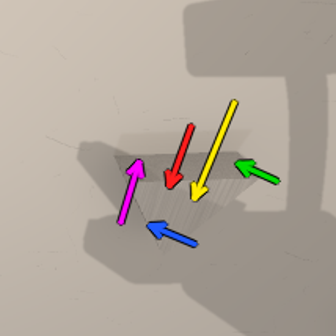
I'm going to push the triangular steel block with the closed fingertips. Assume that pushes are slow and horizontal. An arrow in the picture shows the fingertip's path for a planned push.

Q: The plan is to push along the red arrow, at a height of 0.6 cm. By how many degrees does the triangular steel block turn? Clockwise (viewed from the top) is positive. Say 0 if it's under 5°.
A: 0
